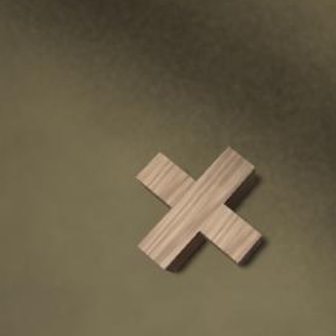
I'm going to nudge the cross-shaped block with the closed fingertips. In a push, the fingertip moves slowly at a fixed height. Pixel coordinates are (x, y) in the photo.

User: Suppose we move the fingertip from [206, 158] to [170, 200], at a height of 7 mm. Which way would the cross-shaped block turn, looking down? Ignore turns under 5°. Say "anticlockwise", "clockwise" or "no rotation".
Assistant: anticlockwise
